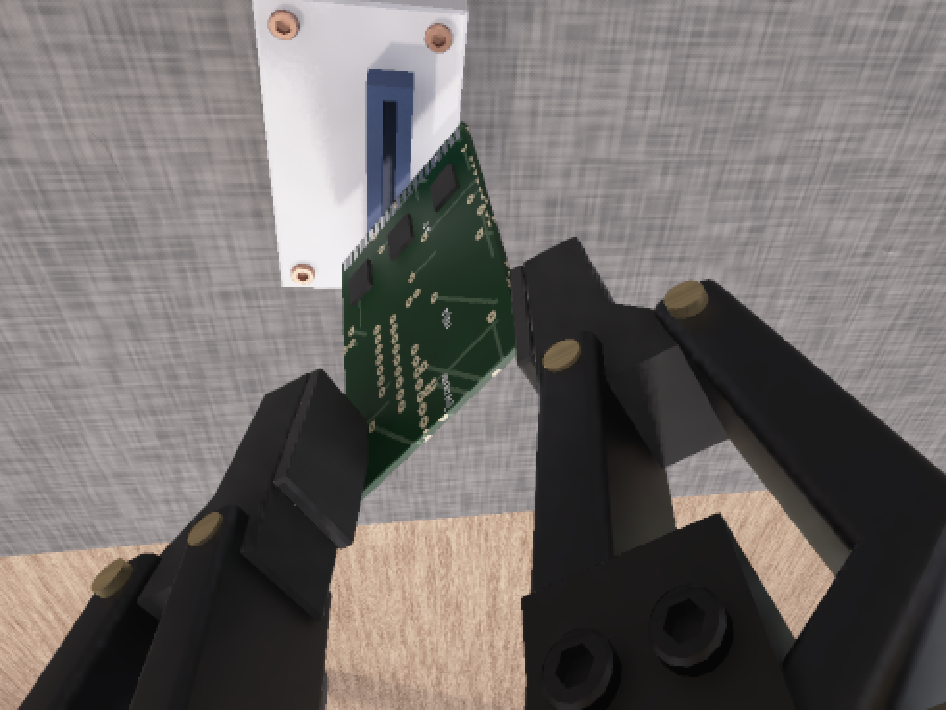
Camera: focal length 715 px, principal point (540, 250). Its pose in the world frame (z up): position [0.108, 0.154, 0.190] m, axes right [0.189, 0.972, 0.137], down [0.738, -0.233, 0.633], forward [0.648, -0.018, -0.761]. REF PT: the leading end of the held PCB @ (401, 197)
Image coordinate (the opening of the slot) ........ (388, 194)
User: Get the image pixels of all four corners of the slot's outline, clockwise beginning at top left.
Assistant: (382, 100), (397, 101), (393, 272), (380, 272)

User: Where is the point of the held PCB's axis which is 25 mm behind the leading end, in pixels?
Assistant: (412, 275)

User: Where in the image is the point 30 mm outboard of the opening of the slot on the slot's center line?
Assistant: (384, 288)

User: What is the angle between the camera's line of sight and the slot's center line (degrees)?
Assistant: 35

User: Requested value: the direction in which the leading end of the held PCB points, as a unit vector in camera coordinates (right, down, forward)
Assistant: [-0.22, -0.64, 0.74]

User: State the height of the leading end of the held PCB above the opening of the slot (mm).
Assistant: 3.4

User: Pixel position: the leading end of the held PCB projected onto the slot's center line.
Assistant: (387, 203)

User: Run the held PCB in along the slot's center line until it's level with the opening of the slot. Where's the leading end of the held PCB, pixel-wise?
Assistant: (401, 188)

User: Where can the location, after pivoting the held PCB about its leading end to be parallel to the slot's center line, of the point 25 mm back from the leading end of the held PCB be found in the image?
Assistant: (400, 275)

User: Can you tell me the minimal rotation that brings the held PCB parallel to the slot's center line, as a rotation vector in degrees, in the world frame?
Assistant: [5, -2, 0]

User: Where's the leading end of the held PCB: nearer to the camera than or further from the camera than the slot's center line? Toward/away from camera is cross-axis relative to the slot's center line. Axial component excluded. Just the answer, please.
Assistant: nearer

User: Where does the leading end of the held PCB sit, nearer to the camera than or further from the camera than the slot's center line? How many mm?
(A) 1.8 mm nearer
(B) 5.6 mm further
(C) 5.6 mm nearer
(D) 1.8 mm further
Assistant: A

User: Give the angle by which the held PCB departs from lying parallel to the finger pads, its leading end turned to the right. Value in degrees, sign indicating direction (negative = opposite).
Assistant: -1

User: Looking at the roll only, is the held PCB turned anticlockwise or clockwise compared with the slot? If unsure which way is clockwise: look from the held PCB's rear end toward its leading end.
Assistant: clockwise

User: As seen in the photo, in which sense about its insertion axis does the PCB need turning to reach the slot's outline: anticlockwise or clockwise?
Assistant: anticlockwise

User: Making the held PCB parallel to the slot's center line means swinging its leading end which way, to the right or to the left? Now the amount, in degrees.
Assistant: 5 deg right

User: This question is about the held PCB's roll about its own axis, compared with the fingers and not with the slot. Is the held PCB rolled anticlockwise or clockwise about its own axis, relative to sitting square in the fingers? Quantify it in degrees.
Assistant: 21 deg anticlockwise
